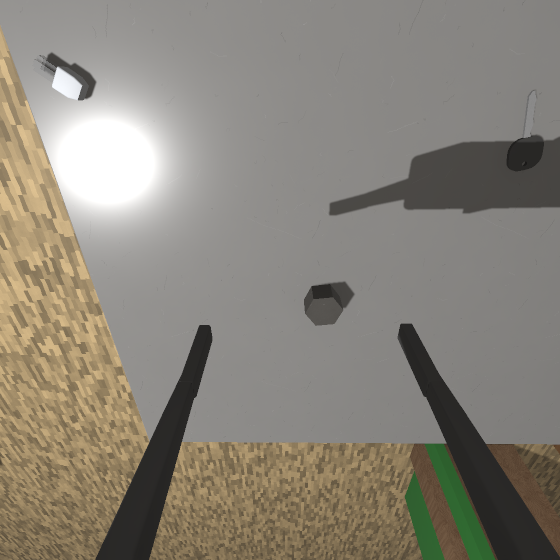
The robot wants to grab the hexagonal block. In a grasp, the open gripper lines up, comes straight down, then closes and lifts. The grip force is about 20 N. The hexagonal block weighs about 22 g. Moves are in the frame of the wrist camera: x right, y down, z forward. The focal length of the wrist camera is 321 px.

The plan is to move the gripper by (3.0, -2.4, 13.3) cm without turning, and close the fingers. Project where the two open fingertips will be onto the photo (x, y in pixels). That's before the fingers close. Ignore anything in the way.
(270, 285) and (378, 284)

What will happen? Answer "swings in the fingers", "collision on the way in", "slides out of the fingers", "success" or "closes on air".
closes on air
